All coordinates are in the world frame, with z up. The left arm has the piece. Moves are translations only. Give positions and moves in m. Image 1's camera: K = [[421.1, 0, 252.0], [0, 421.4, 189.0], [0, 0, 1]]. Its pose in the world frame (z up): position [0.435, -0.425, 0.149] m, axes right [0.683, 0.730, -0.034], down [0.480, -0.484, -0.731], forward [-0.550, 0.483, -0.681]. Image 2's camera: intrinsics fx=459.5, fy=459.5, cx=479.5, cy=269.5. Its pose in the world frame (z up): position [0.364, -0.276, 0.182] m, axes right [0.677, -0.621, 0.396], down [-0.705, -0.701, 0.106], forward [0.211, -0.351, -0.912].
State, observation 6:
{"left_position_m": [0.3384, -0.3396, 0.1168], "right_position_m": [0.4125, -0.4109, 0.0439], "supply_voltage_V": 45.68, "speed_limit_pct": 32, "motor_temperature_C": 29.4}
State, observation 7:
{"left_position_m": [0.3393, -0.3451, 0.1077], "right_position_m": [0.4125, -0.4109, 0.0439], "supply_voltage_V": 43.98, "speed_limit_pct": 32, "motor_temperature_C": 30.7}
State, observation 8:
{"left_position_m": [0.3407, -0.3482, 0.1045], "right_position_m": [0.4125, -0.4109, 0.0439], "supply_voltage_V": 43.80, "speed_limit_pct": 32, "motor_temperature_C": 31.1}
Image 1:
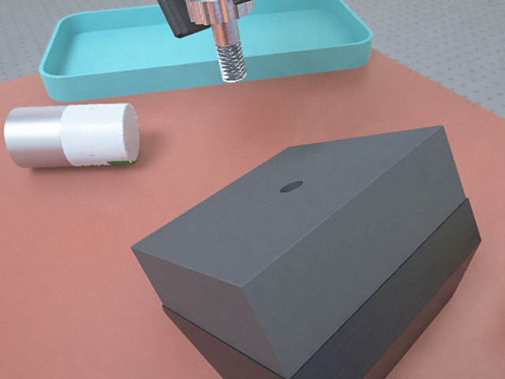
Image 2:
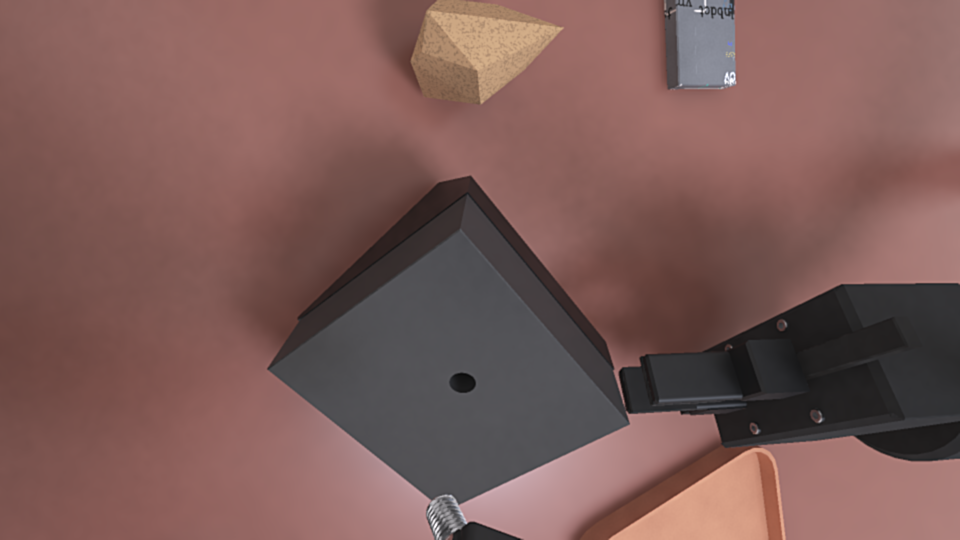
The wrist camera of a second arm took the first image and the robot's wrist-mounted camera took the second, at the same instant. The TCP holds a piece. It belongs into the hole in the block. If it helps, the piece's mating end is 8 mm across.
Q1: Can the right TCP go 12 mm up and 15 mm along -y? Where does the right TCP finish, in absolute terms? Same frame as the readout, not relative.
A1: [0.4125, -0.4259, 0.0559]
